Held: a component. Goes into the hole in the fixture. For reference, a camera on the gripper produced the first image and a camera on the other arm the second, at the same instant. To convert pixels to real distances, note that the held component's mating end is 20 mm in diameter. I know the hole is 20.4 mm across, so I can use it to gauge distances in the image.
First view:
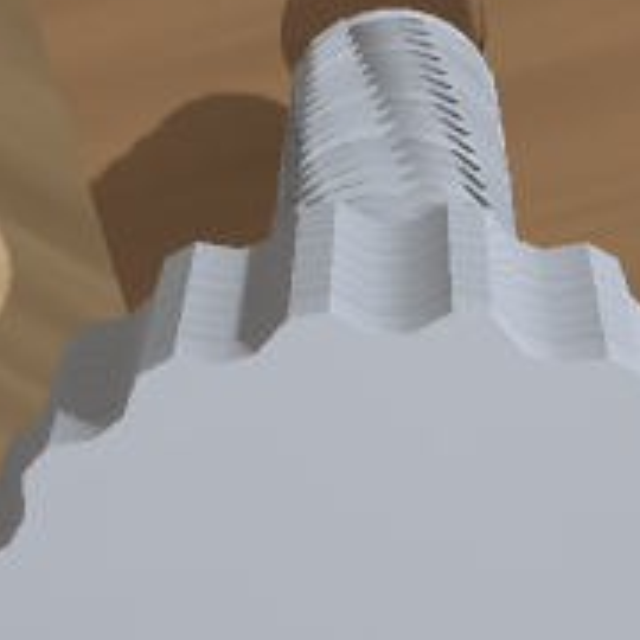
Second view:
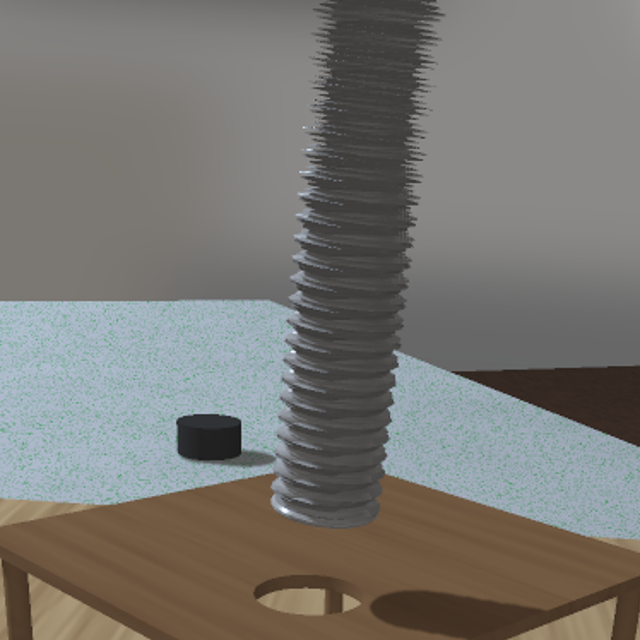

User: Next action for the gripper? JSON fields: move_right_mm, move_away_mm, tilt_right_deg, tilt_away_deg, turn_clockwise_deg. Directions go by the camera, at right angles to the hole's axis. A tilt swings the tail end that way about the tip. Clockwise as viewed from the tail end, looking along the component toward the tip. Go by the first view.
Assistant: {"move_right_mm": 0.6, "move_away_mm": -2.5, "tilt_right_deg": 4, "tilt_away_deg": -1, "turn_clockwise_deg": 0}
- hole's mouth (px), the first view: [382, 35]
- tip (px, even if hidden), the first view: [393, 104]
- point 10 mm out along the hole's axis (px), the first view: [389, 62]
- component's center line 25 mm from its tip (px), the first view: [393, 202]
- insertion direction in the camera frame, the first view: [-0.07, -0.29, 0.96]
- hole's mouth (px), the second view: [309, 594]
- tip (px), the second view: [324, 510]
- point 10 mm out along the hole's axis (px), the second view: [310, 542]
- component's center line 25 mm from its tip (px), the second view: [339, 370]
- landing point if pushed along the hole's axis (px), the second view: [321, 592]
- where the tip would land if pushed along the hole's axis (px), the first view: [382, 59]

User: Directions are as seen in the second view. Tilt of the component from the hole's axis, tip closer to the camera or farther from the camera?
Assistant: farther

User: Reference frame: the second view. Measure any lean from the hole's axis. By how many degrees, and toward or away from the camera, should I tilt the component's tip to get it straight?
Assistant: 2 degrees, toward the camera.
